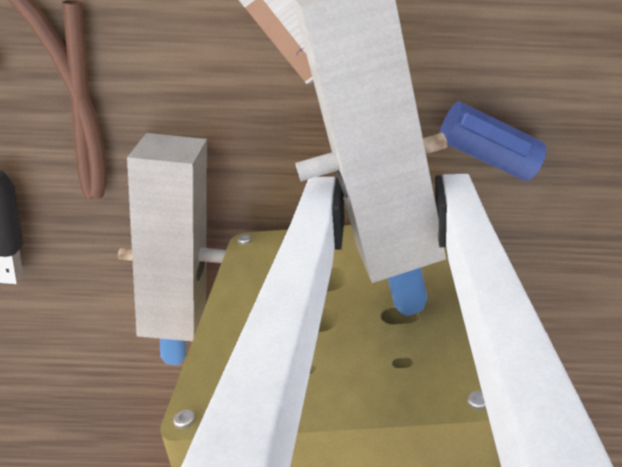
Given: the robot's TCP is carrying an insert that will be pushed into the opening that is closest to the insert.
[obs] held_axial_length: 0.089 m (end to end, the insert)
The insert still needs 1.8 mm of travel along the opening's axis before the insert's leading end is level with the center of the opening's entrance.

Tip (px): (412, 309)
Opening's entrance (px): (400, 314)
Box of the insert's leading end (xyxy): [401, 303, 423, 315]
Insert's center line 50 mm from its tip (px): (375, 146)
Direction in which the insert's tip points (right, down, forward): [0.20, 0.89, 0.41]
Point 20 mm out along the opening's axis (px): (395, 254)
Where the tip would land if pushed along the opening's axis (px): (413, 314)
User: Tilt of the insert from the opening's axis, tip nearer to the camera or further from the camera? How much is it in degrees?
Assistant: Nearer, 1°
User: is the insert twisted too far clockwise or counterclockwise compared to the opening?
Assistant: counterclockwise
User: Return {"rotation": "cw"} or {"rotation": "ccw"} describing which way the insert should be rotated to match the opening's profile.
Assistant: {"rotation": "cw"}
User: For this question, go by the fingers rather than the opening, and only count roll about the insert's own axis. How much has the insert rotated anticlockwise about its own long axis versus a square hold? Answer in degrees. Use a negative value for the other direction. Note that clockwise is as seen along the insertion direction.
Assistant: 14
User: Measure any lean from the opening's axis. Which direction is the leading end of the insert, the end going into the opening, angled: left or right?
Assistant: right
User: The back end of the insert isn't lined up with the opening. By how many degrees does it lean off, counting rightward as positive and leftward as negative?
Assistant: -7°
